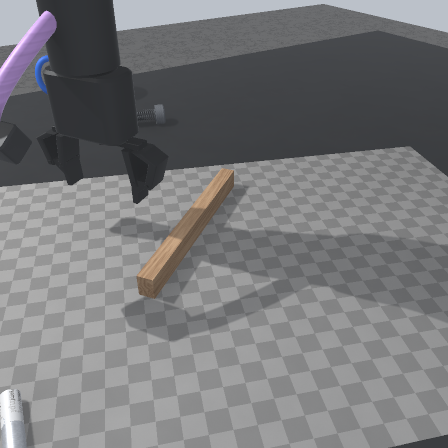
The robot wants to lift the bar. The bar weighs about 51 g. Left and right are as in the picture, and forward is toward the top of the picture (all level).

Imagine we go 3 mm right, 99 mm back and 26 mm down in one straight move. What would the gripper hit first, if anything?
Nothing
